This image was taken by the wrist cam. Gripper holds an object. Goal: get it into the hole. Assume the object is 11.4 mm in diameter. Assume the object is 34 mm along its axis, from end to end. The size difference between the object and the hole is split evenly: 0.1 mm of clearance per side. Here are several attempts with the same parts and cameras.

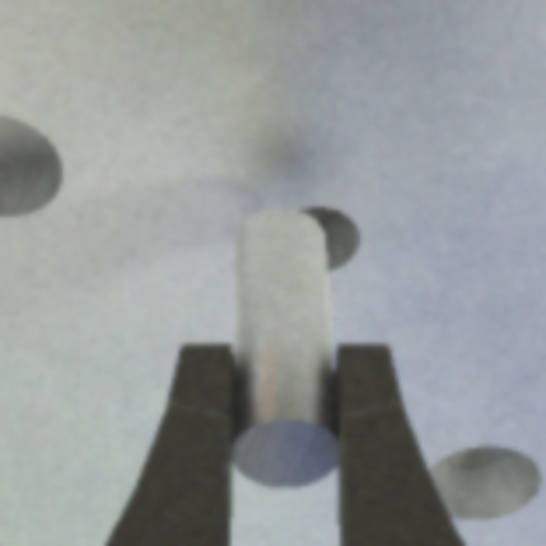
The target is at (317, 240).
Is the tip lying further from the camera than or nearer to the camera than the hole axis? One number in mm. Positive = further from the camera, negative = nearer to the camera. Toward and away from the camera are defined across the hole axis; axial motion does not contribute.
-7.0
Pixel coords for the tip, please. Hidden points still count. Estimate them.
(279, 243)

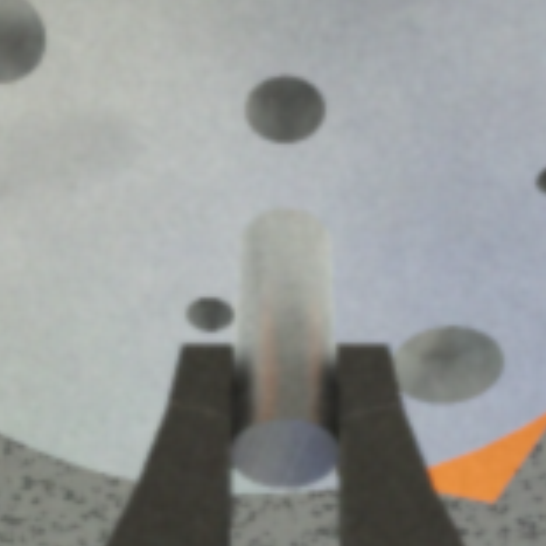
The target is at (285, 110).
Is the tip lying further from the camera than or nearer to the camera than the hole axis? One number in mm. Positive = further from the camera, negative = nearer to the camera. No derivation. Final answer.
0.0
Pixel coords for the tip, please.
(285, 243)

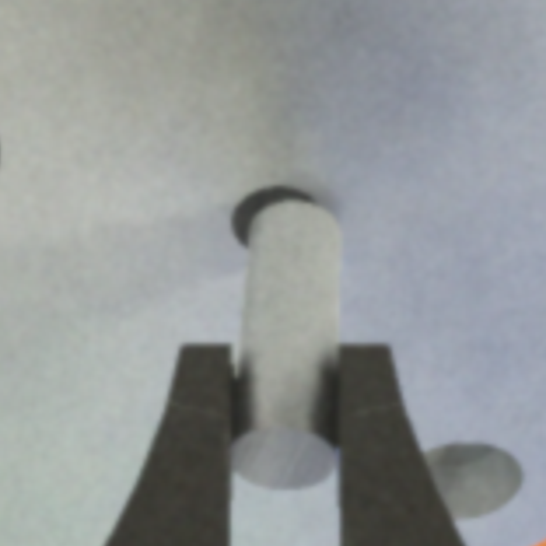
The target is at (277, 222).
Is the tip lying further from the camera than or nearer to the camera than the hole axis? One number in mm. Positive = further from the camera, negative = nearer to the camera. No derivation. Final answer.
0.7
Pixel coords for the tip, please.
(295, 235)

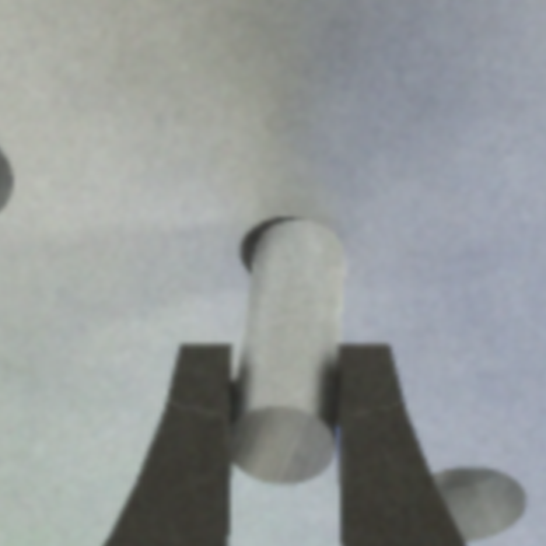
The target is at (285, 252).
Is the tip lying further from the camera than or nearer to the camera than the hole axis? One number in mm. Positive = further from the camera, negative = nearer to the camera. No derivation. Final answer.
0.1
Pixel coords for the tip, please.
(299, 257)

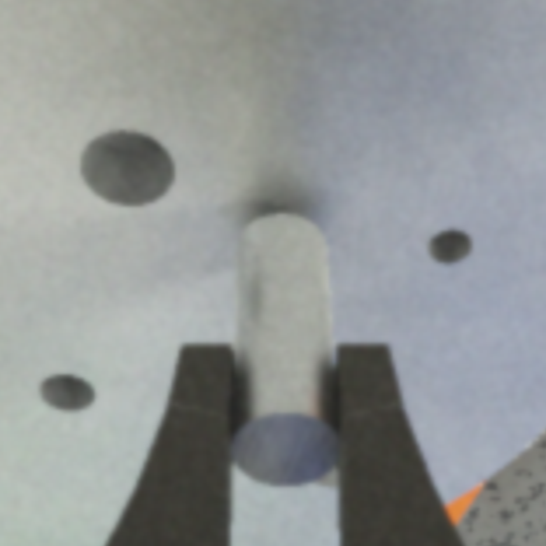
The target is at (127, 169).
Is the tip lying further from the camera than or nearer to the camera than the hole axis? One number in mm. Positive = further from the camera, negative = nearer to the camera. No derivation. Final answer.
7.8
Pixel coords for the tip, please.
(281, 250)
